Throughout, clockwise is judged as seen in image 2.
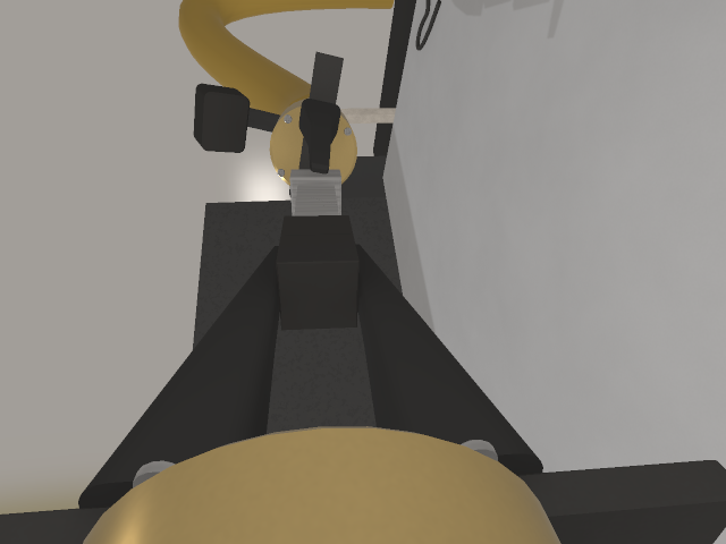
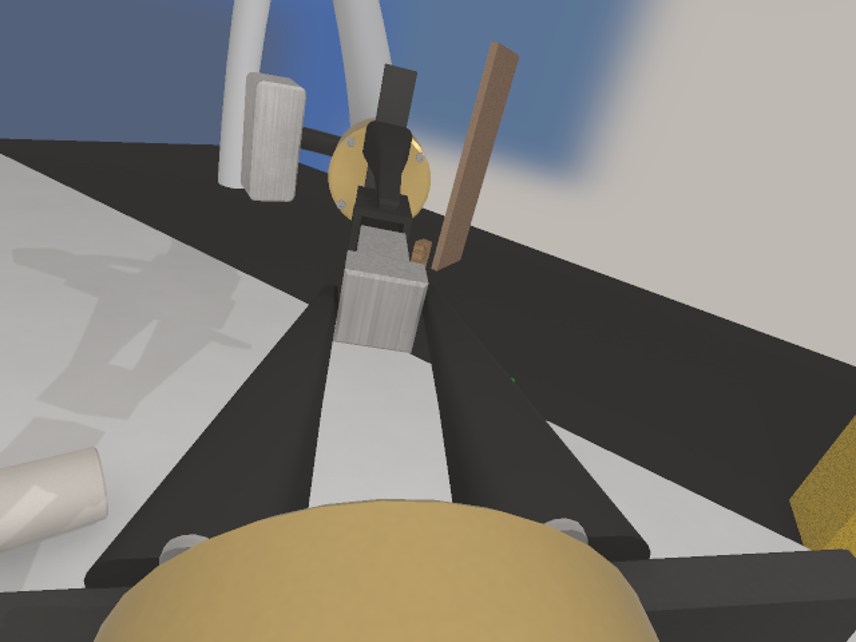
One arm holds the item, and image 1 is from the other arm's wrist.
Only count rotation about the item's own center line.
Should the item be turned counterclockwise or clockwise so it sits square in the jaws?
counterclockwise
